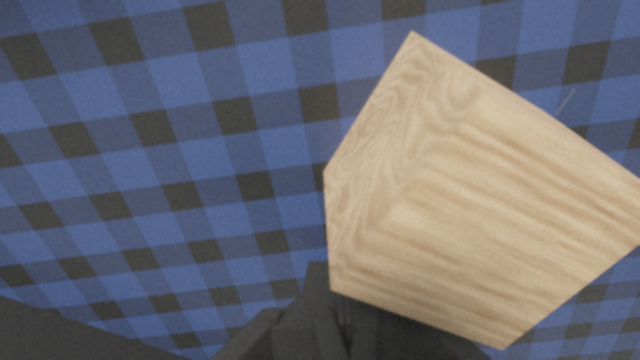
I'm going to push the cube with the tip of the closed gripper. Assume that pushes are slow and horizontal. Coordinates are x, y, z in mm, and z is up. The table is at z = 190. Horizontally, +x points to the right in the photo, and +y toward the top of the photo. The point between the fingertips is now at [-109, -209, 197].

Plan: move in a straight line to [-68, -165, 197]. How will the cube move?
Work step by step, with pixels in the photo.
The push goes from [338, 279] to [471, 178].
In the photo, it goes mostly right.
The center of mass is at [455, 185]. Projected to the push's height, it's at [436, 153].
The push's line passes below the center of mass.
Pushing right, below the center of mass, turns it counterclockwise.
Answer: It slides, and turns counterclockwise by about 30° (seen from above).
